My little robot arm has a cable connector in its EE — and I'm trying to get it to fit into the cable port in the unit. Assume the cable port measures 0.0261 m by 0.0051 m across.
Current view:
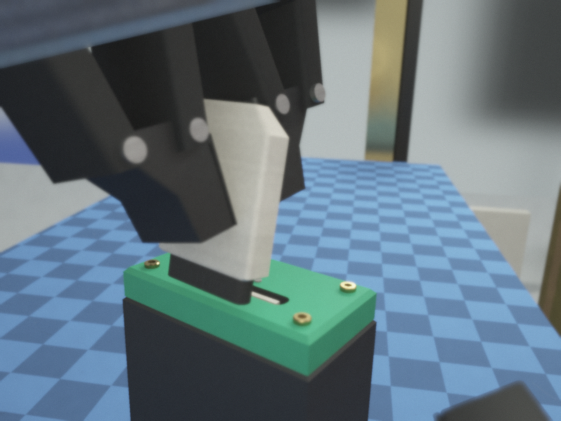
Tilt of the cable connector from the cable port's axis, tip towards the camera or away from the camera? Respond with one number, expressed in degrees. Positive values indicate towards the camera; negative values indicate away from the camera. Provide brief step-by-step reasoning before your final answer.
If it were straight, the cable connector would be seen about 65° from end-on
It's seen about 73° from end-on
Its top leans 73 - 65 = 8° away from the camera, so its tip points towards the camera
=> 8

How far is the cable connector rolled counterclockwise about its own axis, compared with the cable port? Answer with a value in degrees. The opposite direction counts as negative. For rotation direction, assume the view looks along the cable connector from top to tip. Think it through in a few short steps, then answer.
Across its tip, its midline runs from [171, 273] to [246, 304]
Matched to the cable port, that would run from [170, 274] to [248, 304]
So it's rolled about 3° clockwise
=> -3

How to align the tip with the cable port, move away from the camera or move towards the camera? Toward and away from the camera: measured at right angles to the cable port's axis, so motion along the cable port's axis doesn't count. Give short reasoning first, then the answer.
Tip at [207, 288], cable port at [244, 287]
Gap along the axis ≈ 2.4 mm
Pushed straight in, it lands at [207, 297]
Its miss has a component of 9.0 px towards the camera
Scale that way ≈ 1.78 px/mm
Offset = 9.0 / 1.78 = 5.1 mm
=> away

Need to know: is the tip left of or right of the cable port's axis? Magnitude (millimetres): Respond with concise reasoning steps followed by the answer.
Tip at [207, 288], cable port at [244, 287]
Gap along the axis ≈ 2.4 mm
Pushed straight in, it lands at [207, 297]
Its miss has a component of 37.5 px left
Scale that way ≈ 4.08 px/mm
Offset = 37.5 / 4.08 = 9.2 mm
=> 9.2 mm left

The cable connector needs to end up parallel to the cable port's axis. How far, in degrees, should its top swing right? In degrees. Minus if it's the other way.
-8
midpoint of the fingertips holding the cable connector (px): [227, 214]
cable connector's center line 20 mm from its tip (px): [217, 206]
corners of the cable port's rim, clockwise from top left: [200, 277], [213, 271], [292, 298], [280, 306]
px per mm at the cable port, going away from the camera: 1.7
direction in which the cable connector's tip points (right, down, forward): [-0.15, 0.98, 0.14]
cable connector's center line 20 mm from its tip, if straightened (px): [205, 208]
